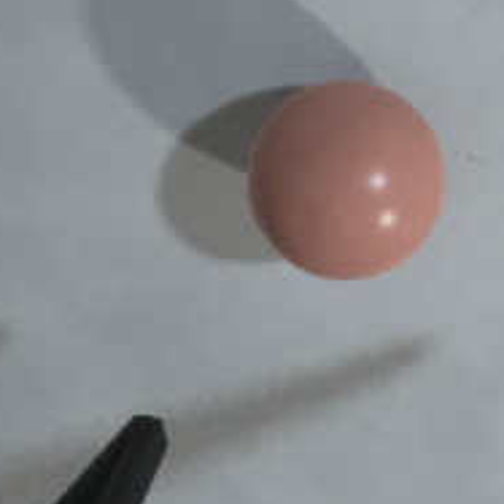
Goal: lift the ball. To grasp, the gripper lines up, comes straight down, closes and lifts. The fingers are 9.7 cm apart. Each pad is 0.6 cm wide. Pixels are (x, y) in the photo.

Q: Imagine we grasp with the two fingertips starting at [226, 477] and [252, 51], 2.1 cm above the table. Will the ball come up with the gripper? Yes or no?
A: No
